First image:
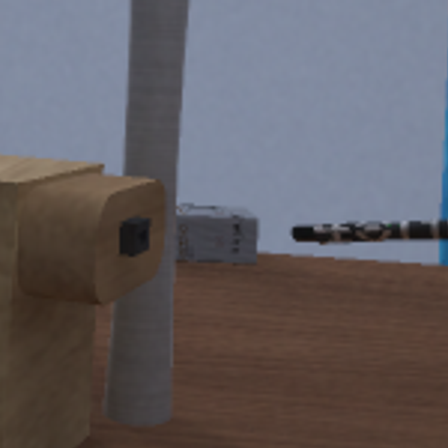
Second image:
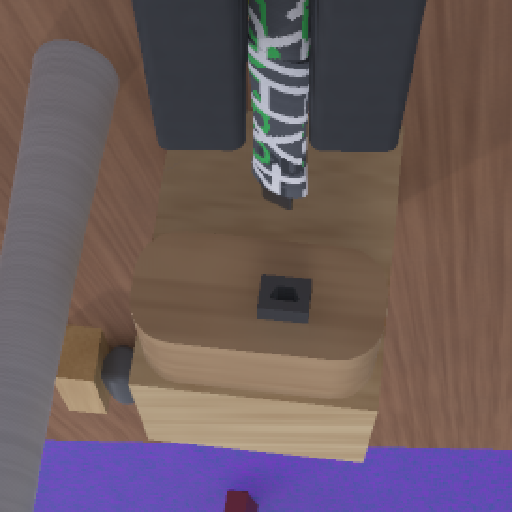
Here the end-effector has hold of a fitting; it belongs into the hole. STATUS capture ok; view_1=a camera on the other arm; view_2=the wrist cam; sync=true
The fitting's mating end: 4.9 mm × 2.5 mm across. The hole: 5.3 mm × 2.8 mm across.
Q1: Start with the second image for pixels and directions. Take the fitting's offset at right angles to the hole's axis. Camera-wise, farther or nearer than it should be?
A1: Nearer

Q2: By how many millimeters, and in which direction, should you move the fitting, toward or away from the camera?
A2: 3.6 mm away from the camera

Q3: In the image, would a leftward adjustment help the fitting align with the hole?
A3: No

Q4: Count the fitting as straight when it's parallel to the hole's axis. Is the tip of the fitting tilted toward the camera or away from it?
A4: away

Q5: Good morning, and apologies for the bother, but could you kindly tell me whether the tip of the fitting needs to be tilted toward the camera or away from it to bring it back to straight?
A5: Toward

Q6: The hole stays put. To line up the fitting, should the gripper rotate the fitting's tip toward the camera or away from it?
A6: Rotate the tip 8° toward the camera.

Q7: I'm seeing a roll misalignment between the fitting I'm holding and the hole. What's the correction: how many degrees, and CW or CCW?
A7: 21° CCW
